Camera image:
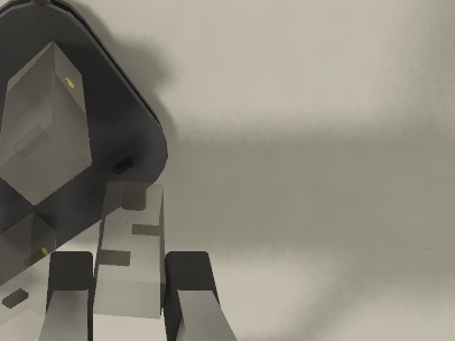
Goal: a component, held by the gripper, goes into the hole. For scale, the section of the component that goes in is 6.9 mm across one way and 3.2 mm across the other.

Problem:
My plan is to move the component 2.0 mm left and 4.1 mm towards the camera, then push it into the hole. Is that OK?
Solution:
Not yet. Tilt the component's tail end 8° right and 6° away from the camera, pivoting on its tip. Roll it 39° counterclockwise, as seen from its tail end. Then make that move, and slide it straight in.

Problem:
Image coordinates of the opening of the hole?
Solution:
[123, 166]

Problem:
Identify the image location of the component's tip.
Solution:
[134, 186]

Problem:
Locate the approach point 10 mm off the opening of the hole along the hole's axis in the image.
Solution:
[127, 186]

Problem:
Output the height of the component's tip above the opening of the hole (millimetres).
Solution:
5.5 mm

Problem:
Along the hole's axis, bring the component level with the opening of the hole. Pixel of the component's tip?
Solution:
[132, 176]

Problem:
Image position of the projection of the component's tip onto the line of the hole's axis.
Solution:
[125, 177]
